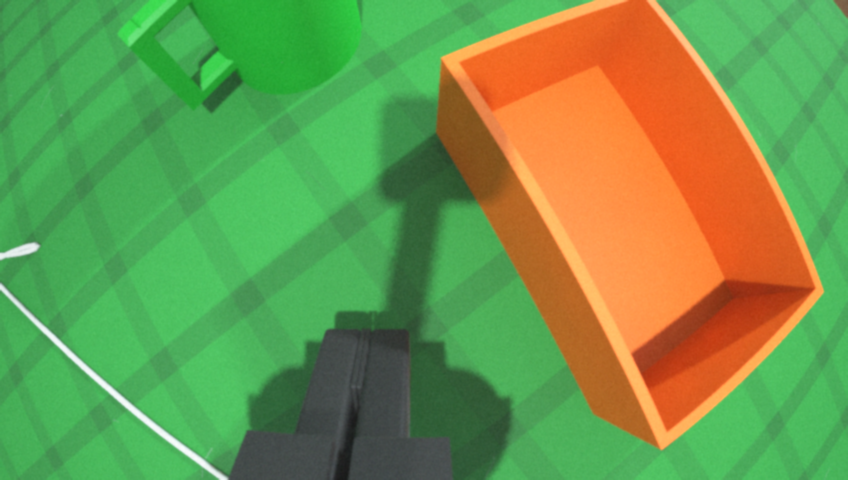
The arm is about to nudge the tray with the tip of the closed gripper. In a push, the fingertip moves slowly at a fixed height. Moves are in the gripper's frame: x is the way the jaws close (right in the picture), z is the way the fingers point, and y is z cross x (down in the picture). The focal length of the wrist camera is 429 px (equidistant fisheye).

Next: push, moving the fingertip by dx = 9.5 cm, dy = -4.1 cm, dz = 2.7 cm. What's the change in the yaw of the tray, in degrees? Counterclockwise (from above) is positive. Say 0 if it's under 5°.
0

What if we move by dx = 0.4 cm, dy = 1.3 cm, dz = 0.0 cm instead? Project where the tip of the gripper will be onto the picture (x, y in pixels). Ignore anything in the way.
(382, 378)

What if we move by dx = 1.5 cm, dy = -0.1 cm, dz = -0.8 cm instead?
(408, 363)

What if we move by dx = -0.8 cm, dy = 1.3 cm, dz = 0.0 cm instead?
(352, 377)

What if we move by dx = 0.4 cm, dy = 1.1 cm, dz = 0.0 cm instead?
(381, 374)
